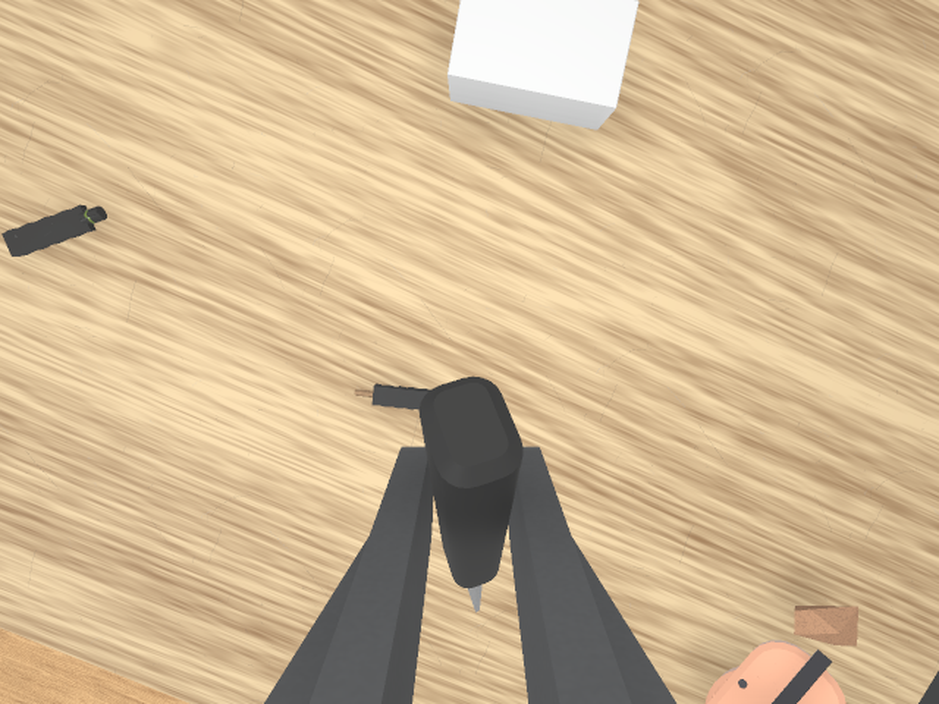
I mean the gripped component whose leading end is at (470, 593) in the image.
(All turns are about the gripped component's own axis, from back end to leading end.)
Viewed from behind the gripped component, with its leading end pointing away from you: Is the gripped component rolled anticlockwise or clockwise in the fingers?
Anticlockwise
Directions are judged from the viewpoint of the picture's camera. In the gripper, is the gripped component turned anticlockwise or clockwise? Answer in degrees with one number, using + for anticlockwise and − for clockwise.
19
